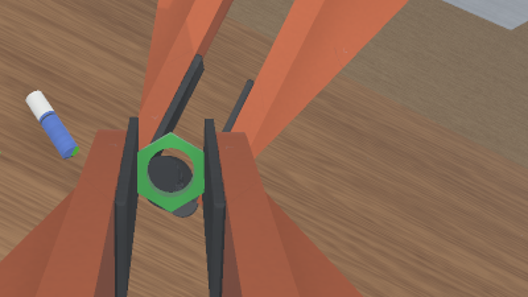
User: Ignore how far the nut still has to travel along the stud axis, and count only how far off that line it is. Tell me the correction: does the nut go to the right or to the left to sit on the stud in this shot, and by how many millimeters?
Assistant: To the left, 1.5 millimeters

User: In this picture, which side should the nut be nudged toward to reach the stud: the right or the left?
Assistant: It should be nudged toward the left.

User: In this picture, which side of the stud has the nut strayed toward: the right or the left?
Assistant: It has strayed toward the right.

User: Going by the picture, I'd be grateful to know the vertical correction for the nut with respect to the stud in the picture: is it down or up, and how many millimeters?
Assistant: Down, 0.7 mm

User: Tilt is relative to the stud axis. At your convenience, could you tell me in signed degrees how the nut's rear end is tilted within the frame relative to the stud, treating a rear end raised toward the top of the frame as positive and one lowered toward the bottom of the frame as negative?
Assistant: -10°

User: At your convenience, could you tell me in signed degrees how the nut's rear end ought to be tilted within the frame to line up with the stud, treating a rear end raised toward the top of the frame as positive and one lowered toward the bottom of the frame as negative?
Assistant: +10°

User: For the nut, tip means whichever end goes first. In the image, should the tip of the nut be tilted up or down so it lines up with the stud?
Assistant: down
